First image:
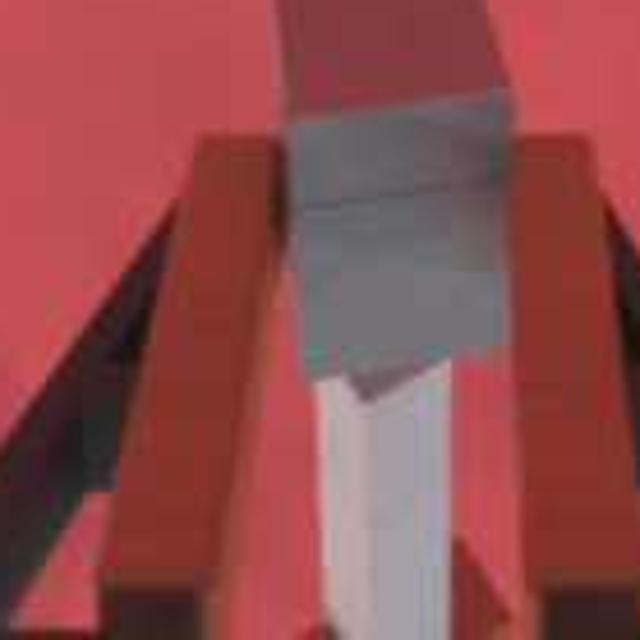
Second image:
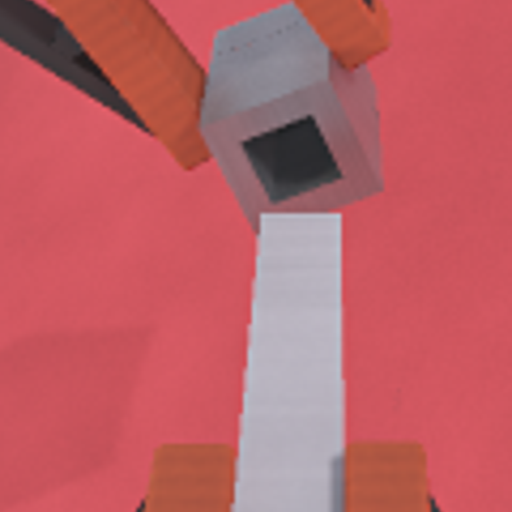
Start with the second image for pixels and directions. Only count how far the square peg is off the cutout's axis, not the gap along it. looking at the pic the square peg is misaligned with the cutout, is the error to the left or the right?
to the right
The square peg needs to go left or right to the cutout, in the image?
Left
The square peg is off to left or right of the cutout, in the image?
Right
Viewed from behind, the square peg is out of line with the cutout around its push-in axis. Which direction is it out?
Clockwise
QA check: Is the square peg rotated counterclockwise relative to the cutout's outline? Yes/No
No
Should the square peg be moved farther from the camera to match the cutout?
No
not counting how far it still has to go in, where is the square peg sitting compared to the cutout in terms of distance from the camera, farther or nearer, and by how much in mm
farther, 3.4 mm
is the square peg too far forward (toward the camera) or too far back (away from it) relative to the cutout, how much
too far back, 3.4 mm
